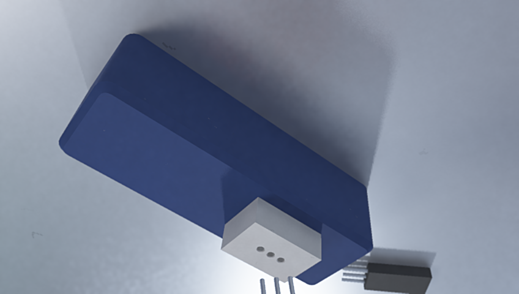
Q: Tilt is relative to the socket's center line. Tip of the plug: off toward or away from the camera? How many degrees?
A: Away, 4°
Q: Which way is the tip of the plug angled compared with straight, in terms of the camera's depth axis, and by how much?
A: Away from the camera, 4°
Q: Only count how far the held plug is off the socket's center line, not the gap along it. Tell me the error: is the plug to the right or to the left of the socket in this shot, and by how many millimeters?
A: To the right, 2 millimeters
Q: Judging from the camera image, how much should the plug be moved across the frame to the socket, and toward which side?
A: 2 mm toward the left
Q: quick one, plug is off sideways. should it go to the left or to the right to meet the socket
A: to the left
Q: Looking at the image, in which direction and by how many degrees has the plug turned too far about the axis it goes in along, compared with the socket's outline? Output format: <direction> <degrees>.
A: counterclockwise 38
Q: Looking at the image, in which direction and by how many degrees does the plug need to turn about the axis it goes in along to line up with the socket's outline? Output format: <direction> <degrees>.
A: clockwise 38
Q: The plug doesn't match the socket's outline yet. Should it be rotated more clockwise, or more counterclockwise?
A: It should be rotated more clockwise.
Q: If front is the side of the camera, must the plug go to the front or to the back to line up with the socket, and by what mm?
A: To the back, 4 mm.
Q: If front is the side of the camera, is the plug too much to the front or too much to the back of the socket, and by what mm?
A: Too much to the front, 4 mm.
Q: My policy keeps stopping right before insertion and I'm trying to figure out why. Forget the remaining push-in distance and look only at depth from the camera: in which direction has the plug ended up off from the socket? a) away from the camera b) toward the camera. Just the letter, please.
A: b
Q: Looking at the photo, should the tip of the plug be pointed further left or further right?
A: It should be pointed further right.
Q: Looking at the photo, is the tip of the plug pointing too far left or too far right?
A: It's pointing too far left.
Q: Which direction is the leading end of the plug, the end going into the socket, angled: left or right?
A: left
